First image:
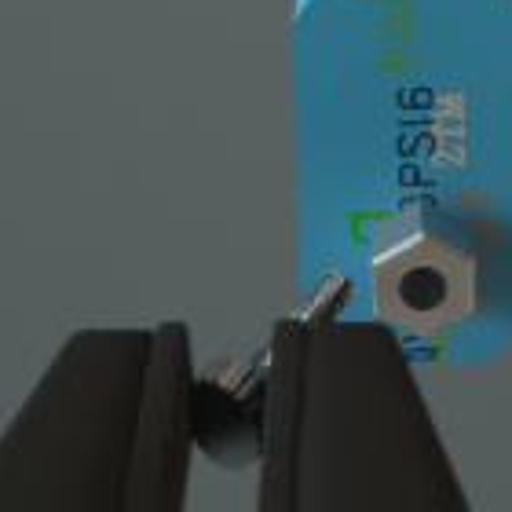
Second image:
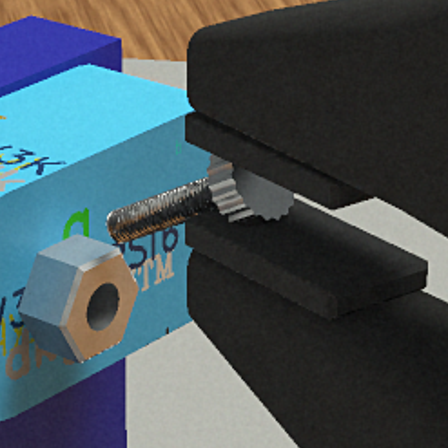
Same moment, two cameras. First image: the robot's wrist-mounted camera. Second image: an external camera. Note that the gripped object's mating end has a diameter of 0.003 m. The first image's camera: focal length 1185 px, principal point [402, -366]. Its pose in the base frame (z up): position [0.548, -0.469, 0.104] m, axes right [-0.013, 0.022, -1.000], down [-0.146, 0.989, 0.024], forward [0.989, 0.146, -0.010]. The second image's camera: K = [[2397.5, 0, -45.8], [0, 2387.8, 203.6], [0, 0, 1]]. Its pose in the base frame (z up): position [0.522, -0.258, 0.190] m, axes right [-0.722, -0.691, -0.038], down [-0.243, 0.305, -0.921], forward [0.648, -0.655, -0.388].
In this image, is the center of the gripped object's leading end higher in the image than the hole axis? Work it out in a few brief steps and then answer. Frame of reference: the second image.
Tip at [118, 227], hole at [103, 306]
Gap along the axis ≈ 0.8 mm
Pushed straight in, it lands at [110, 224]
Its miss has a component of 80.3 px up in the image
Scale that way ≈ 11.81 px/mm
Offset = 80.3 / 11.81 = 6.8 mm
Answer: Yes
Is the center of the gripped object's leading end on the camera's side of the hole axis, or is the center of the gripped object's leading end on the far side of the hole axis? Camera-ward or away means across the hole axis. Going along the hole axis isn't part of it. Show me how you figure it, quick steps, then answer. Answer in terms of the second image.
The second image: tip at [118, 227], hole at [103, 306]
The first image: tip at [340, 285], hole at [423, 288]
Let g be the gap along the axis, d the offset away from the second image's camera, and s the offset downward in the second image
s ≈ -6.8 mm
In the second image it looks -1.0 mm out along the axis: 0.81 g + 0.59 d + 0.01 s = -1.0
In the first image it looks -0.5 mm out along the axis: 0.61 g - 0.67 d + 0.42 s = -0.5
Solving: g = 0.8 mm, d = -2.7 mm
Answer: Camera's side
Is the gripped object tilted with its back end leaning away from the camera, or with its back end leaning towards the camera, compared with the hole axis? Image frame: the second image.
Towards
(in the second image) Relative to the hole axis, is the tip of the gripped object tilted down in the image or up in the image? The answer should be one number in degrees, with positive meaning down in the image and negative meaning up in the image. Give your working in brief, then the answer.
Tip at [118, 227]
10 mm back along its center line: [200, 198]
If it were straight, that would be at [212, 257]
The difference has a component of 52.4 px up in the image
At about 12.33 px/mm, that's 52.4 / 12.33 = 4.2 mm
Its back end leans asin(4.2 / 10) = 25° that way, so its tip points down in the image
Answer: +25
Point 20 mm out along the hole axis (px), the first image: [431, 482]
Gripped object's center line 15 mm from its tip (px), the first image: [236, 405]
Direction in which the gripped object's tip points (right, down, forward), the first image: [0.48, -0.13, 0.87]
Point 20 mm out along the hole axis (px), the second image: [294, 375]
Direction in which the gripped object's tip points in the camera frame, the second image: [-0.61, 0.24, 0.75]
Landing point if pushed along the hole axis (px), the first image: [340, 279]
